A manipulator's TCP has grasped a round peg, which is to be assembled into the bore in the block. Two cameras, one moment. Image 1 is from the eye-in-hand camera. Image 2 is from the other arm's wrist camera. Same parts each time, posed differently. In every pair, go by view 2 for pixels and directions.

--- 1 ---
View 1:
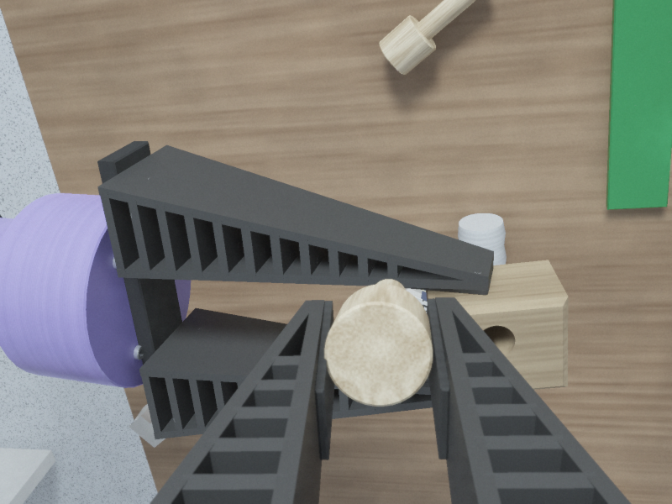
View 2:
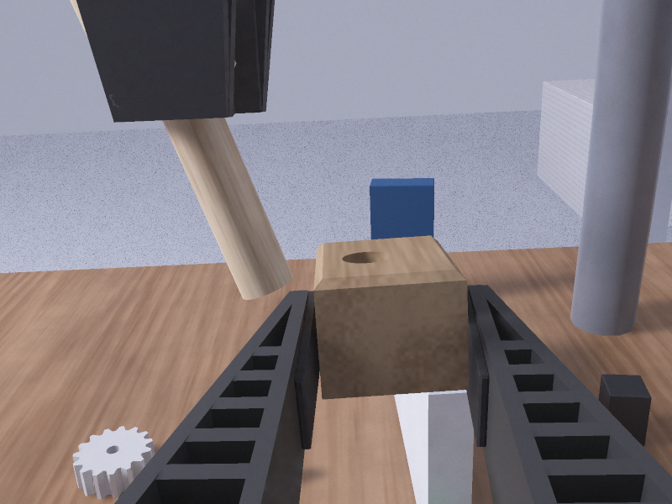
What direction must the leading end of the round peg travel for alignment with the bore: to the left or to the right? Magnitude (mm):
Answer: right, 19.1 mm
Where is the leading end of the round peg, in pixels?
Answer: (267, 286)
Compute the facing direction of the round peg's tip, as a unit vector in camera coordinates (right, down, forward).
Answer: [0.37, 0.90, 0.24]

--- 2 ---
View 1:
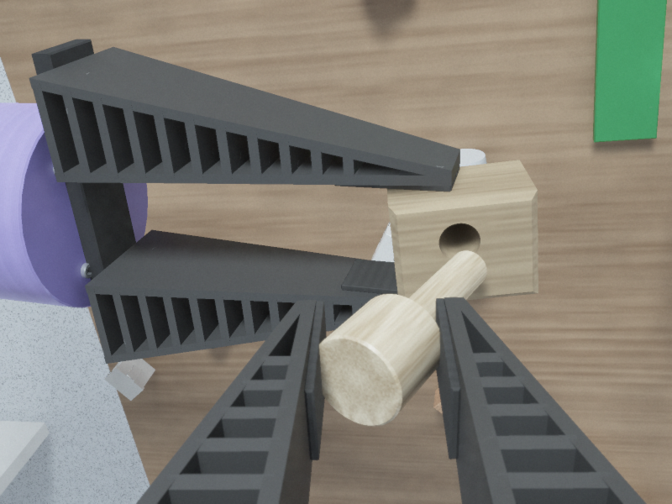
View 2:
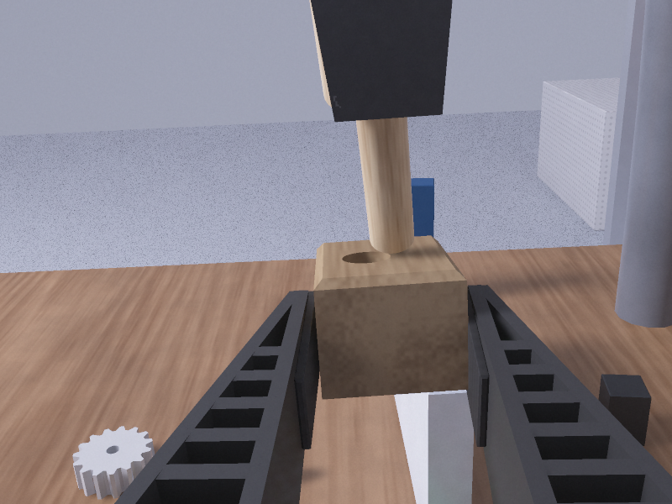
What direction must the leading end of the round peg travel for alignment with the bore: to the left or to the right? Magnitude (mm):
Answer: left, 5.7 mm
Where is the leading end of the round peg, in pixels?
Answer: (392, 238)
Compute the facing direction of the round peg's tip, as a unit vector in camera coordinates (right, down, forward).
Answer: [0.12, 0.73, 0.68]

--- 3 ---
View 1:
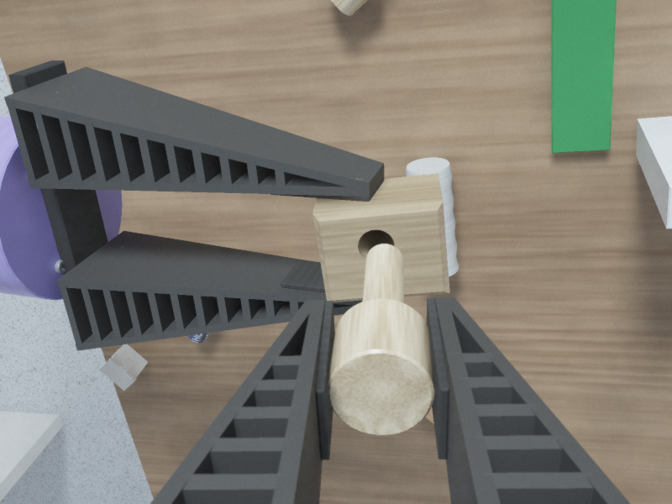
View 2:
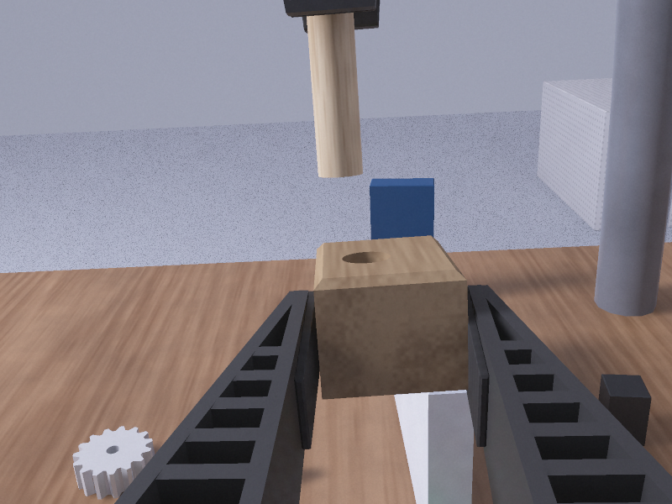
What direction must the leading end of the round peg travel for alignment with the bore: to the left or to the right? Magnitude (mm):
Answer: right, 4.2 mm
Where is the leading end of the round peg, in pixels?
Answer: (340, 174)
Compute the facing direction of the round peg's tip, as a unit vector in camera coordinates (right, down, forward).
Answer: [0.07, 0.97, 0.22]

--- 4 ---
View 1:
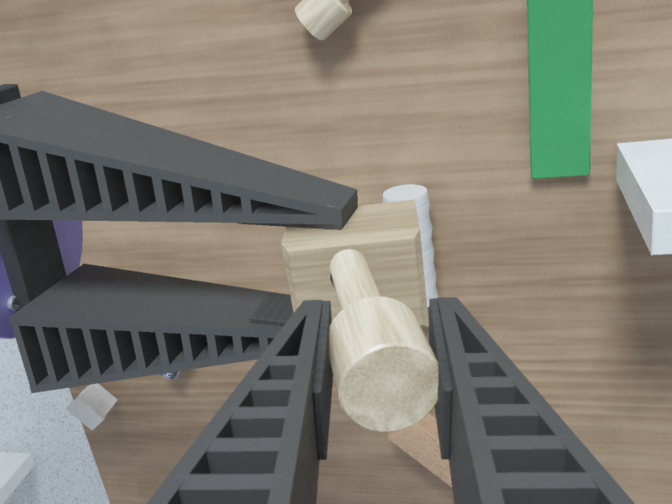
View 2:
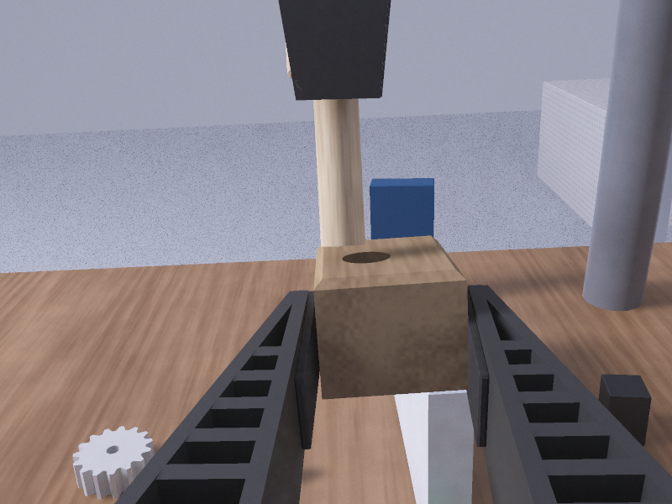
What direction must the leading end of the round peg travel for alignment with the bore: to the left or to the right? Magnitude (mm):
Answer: right, 4.7 mm
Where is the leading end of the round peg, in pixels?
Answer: (343, 245)
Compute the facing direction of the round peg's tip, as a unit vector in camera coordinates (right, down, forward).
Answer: [0.05, 1.00, 0.05]

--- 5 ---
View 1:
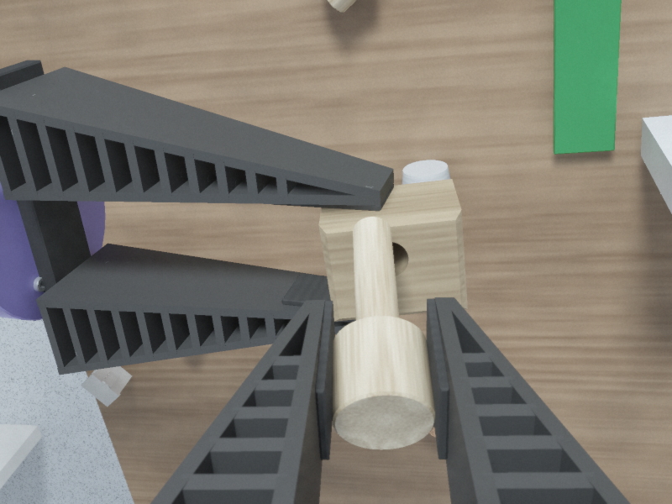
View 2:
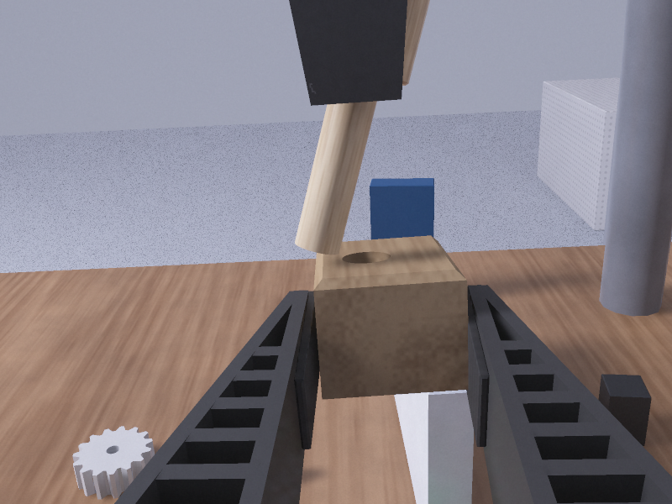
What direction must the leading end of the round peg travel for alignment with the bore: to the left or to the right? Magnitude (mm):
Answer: right, 10.1 mm
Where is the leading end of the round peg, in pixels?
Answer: (317, 247)
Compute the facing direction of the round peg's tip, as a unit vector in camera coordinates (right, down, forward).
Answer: [-0.24, 0.95, 0.21]

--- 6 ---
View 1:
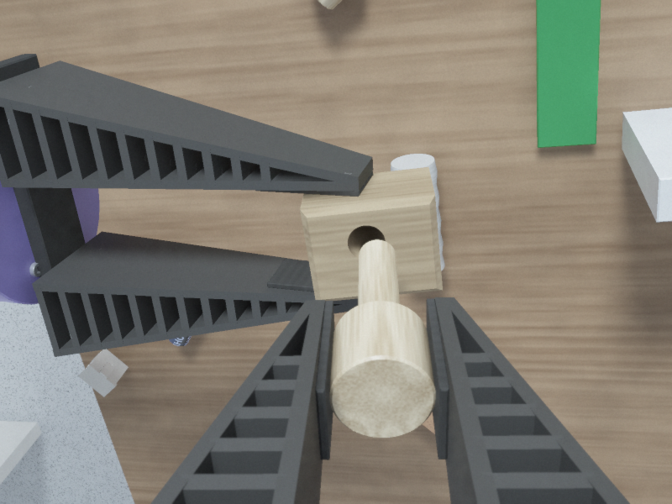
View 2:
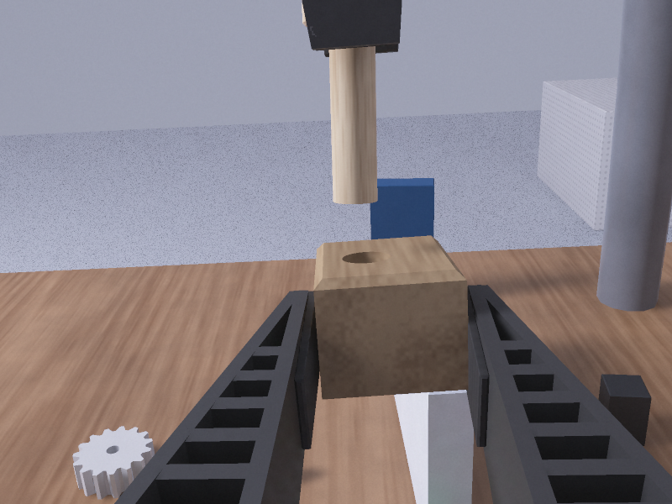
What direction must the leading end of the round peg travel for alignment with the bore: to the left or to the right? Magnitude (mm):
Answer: right, 1.6 mm
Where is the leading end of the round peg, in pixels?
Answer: (355, 200)
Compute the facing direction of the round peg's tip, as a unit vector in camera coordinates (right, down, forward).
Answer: [0.03, 0.98, 0.22]
